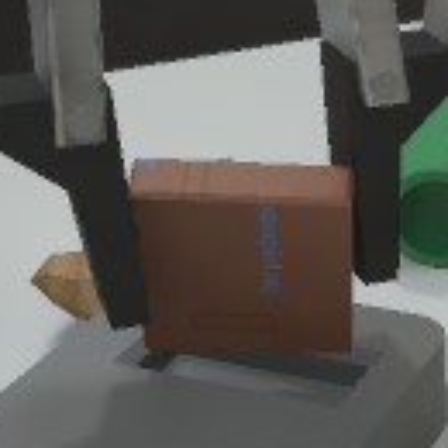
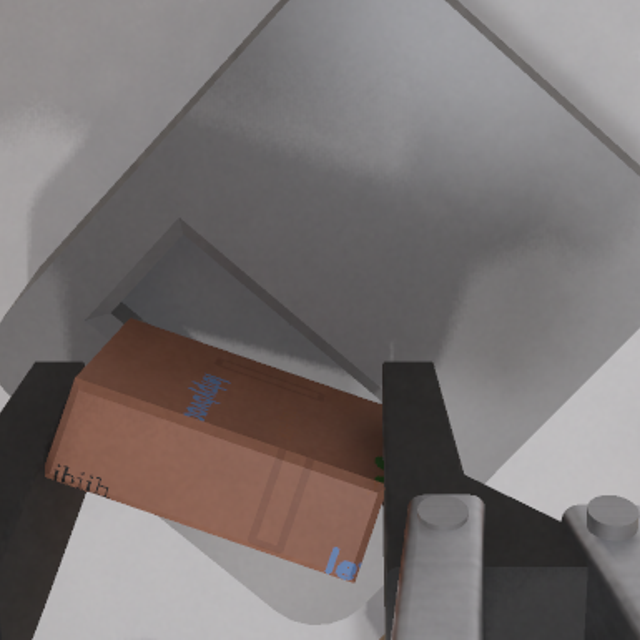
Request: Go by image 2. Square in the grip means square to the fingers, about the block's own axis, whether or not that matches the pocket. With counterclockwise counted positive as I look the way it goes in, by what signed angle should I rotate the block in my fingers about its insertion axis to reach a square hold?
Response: 19°

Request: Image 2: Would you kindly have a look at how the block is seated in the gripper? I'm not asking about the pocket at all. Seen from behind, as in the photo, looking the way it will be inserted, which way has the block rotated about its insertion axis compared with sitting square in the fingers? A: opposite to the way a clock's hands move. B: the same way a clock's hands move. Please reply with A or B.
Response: B

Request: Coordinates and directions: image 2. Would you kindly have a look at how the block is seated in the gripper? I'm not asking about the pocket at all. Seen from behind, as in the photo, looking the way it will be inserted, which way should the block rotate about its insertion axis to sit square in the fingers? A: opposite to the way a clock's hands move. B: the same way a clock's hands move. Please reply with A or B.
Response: A

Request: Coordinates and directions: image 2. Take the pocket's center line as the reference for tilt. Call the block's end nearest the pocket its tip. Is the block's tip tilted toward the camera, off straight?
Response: No.

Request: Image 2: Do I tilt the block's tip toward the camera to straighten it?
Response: Yes.

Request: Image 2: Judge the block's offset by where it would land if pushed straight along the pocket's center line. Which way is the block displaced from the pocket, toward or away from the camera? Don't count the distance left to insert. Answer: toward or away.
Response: away

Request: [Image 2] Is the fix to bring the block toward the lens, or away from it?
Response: Toward the lens, 2.4 mm.

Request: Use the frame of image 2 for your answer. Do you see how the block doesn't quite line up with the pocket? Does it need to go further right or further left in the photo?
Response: It needs to go further right.

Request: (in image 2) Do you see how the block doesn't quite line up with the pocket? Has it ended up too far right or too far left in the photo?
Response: It's ended up too far left.

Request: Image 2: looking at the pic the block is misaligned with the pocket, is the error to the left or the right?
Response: to the left

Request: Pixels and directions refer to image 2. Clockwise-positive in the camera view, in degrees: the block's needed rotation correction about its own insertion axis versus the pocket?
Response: 23°

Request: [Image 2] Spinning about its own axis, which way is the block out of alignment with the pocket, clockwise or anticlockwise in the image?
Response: It's out anticlockwise.

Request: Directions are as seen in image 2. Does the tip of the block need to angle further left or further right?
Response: Further left

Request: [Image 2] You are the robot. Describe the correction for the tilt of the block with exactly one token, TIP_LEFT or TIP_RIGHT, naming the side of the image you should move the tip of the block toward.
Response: TIP_LEFT

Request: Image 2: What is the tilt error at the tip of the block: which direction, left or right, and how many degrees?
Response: Right, 2°
